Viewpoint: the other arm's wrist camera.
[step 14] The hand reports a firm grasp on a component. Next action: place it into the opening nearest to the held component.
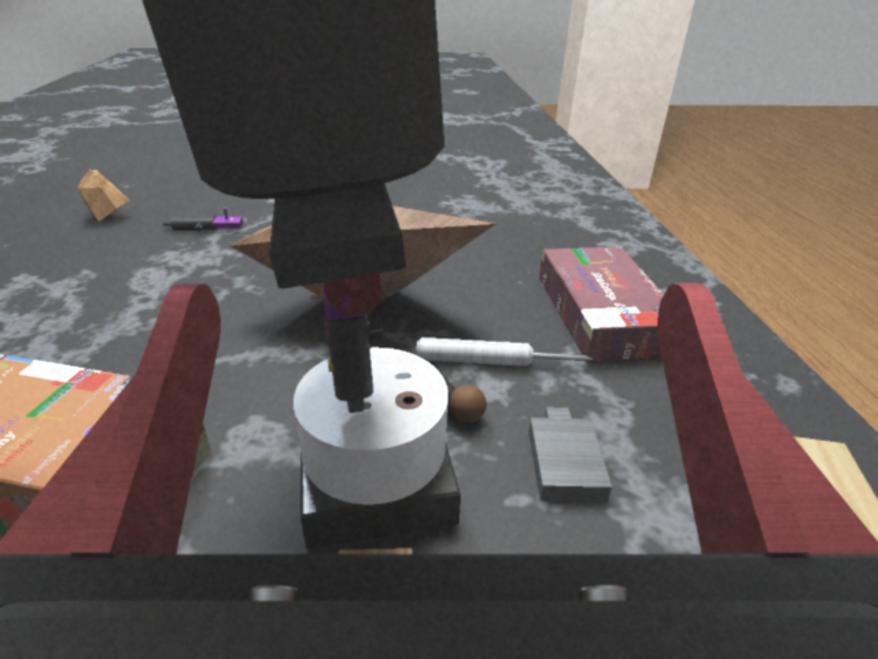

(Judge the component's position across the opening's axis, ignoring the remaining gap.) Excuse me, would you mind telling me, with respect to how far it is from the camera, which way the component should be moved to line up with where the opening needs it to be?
Farther from the camera

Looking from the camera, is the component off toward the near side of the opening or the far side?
Near side

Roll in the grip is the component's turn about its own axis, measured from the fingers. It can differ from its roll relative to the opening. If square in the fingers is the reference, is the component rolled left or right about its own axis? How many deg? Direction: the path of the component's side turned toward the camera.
Hard to tell from this view: somewhere between 17° left and 12° right. A closer look or another angle would help.

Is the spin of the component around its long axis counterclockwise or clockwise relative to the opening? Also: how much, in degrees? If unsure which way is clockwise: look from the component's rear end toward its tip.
Hard to tell from this view: somewhere between 8° clockwise and 21° counterclockwise. I'd look again from closer, or from another side.

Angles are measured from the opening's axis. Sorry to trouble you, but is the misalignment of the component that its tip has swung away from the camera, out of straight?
No

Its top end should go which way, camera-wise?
Toward the camera.

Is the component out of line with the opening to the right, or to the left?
left

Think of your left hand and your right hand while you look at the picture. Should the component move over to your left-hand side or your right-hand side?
It should move over to the right-hand side.
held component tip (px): [356, 409]
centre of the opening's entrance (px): [362, 405]
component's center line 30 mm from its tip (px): [346, 323]
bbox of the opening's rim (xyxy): [352, 401, 371, 409]
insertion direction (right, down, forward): [-0.03, 0.82, 0.56]
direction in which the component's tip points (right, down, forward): [0.02, 0.87, 0.50]
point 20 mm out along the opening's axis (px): [358, 353]
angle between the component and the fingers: 6°
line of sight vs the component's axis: 53°
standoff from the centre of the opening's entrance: 2.0 mm
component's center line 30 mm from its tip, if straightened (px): [350, 327]
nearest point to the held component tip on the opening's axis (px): [361, 400]
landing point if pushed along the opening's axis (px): [356, 414]
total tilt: 5°
